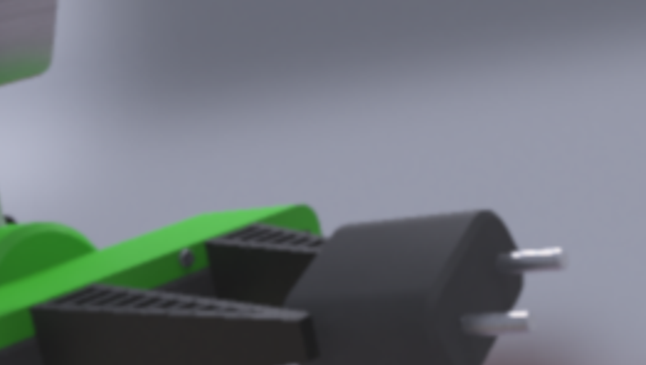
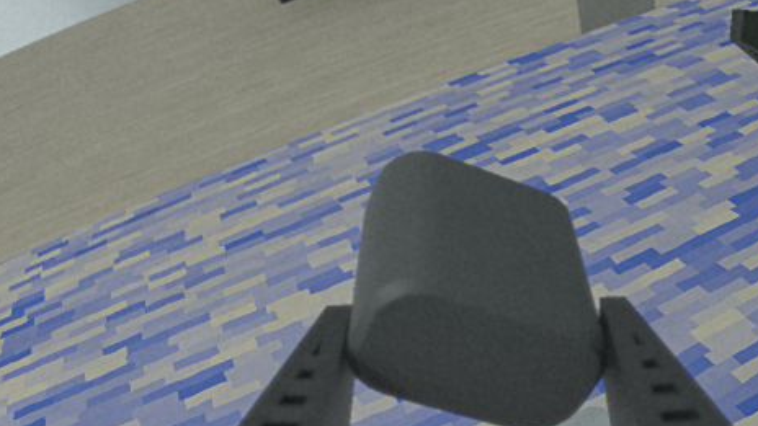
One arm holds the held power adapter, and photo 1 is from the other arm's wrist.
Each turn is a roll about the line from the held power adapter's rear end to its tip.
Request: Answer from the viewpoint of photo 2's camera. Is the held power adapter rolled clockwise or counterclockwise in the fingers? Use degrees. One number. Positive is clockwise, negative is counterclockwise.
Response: 25
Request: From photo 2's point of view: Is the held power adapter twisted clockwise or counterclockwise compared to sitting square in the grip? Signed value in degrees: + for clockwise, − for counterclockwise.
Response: 25
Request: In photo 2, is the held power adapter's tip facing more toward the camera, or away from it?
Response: Away
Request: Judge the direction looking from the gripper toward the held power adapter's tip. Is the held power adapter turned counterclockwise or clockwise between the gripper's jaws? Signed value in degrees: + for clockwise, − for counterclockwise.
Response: 25
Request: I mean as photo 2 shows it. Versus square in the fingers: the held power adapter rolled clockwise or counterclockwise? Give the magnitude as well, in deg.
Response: Clockwise, 25°
